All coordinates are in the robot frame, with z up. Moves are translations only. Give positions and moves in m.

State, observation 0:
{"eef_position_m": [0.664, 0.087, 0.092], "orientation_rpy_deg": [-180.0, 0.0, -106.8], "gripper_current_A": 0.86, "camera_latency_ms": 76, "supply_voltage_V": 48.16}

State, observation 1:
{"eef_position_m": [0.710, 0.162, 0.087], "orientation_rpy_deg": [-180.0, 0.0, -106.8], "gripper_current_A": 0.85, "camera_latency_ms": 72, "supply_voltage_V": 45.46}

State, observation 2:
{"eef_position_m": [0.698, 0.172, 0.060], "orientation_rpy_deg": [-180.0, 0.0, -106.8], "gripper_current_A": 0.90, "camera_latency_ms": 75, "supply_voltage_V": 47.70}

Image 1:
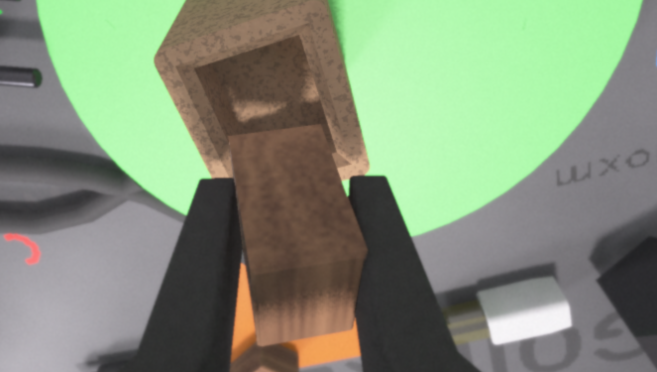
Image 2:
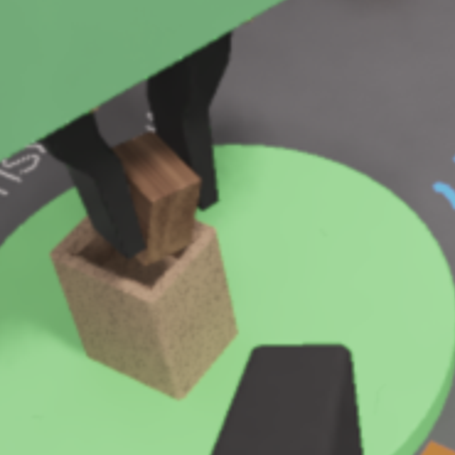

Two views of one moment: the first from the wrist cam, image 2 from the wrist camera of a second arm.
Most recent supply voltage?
47.70 V

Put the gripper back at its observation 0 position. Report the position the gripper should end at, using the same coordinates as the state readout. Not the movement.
[0.664, 0.087, 0.092]

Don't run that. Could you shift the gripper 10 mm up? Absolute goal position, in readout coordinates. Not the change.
[0.698, 0.172, 0.070]

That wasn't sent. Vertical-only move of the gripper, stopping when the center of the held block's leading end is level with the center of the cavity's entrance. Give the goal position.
[0.698, 0.172, 0.053]
